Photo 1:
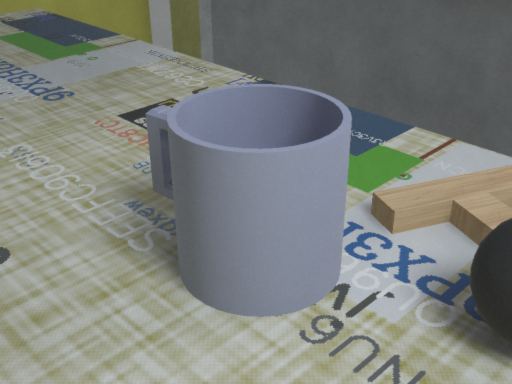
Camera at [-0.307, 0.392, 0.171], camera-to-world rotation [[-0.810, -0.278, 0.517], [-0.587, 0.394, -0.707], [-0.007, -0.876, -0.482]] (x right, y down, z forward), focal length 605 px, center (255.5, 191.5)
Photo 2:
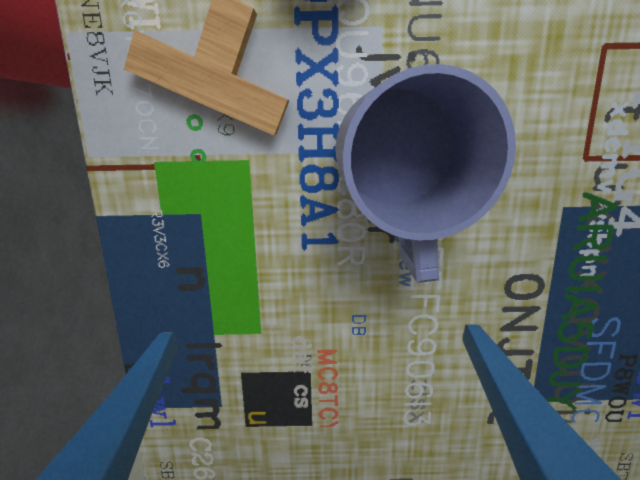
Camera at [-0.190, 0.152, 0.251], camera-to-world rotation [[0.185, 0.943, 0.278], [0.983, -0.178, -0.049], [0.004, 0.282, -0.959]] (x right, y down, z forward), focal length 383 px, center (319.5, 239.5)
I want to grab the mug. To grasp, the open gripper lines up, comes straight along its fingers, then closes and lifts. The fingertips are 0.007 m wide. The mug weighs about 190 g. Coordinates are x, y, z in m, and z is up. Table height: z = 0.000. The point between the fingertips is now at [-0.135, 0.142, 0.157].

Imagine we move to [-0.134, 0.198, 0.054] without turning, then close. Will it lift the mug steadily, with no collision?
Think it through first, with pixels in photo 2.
Open fingertips: [347, 220] and [499, 216]
Their height above the table: 0.054 m
Way in: clear.
The fingers overlap it by 0.023 m from their tips.
Width at the pads: 0.025 m
Once gripped, the pads press on it head-on.
Weight: about 190 g
Center of mass: [407, 162]
The pads can hold that.
Answer: Yes.
